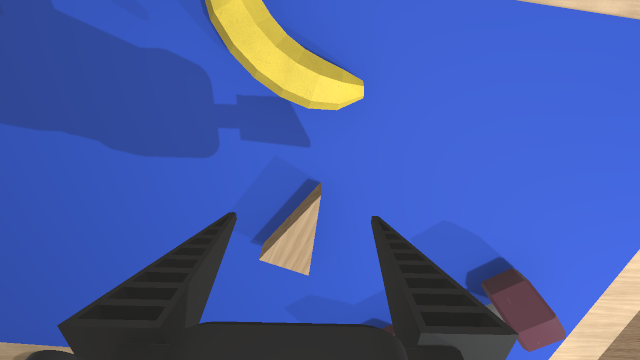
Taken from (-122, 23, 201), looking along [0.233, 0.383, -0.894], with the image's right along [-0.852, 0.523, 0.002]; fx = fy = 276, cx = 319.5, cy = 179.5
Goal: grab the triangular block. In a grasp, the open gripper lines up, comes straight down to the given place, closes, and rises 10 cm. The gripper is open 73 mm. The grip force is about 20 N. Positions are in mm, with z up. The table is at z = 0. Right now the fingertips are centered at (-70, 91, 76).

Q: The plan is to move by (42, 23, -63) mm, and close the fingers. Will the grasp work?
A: Yes.

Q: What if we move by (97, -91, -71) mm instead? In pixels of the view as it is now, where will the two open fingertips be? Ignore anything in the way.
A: (77, 129) and (179, 132)

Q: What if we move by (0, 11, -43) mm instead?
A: (263, 192) and (368, 195)

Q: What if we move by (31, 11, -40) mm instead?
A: (227, 213) and (330, 216)

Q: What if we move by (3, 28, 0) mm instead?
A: (264, 252) and (389, 255)

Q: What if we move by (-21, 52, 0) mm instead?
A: (320, 263) and (442, 265)

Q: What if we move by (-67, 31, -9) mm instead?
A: (370, 194) and (501, 197)

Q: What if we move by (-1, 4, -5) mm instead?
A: (244, 215) and (374, 218)

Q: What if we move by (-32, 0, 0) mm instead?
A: (285, 188) and (427, 192)
